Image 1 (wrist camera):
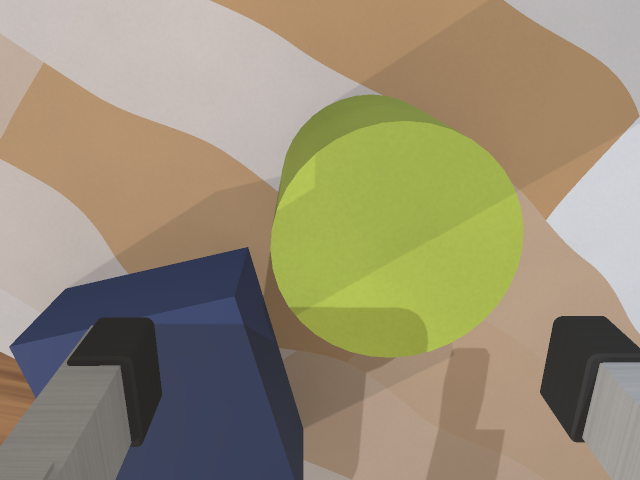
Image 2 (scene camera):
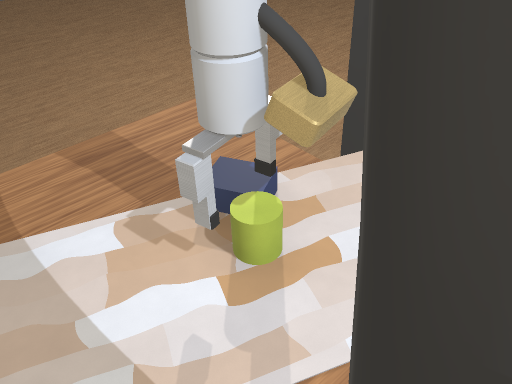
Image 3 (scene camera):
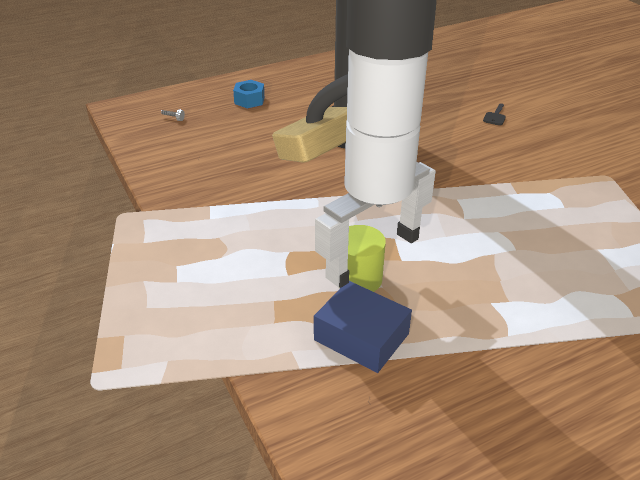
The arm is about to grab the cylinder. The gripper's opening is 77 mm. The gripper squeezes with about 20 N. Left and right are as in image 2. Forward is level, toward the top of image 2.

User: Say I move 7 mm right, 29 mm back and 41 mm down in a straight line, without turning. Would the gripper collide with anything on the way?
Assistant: Yes.
